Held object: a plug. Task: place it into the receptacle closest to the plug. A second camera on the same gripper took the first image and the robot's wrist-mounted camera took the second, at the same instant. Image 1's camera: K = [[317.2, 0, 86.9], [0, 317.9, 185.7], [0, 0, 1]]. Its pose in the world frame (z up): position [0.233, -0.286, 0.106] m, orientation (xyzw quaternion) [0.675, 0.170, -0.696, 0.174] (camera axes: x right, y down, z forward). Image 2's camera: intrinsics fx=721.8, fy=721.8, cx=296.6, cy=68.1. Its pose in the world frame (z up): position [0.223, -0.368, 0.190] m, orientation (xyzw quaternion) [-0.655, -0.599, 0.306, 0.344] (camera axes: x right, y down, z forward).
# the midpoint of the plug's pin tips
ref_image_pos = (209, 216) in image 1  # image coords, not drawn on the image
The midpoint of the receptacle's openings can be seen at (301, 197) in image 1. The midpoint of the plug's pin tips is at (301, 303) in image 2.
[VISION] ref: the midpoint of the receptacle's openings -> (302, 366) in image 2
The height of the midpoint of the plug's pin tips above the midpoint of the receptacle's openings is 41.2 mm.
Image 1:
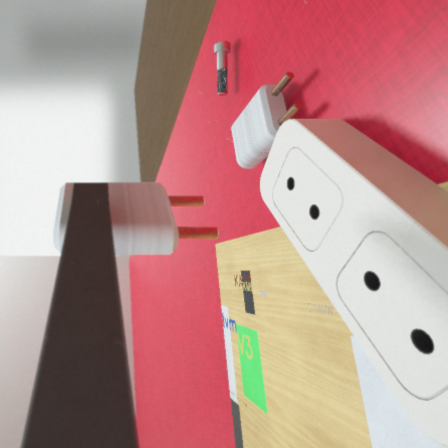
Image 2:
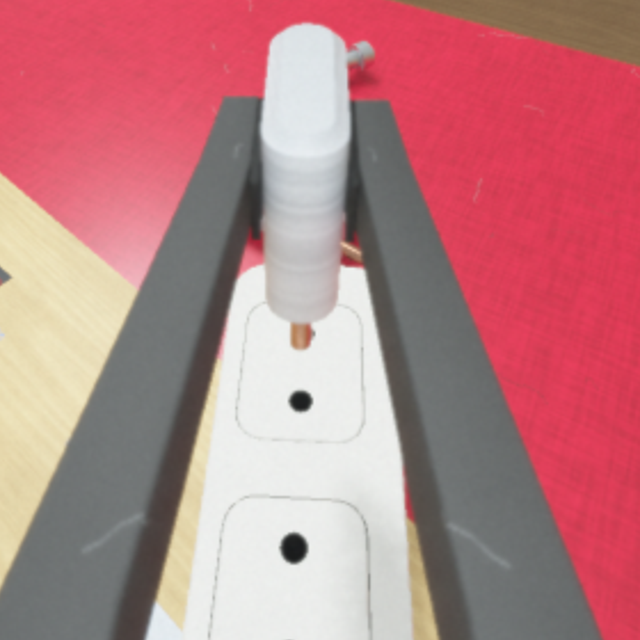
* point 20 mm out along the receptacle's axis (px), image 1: (253, 197)
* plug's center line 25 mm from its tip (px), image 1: (145, 215)
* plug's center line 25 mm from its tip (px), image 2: (303, 221)
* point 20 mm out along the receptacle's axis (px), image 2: (303, 318)
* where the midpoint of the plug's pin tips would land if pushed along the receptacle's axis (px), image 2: (298, 409)
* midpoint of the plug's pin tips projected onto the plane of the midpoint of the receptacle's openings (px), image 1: (317, 216)
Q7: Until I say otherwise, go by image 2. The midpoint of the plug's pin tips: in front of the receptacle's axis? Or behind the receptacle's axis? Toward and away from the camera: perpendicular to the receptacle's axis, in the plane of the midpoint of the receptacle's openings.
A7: in front
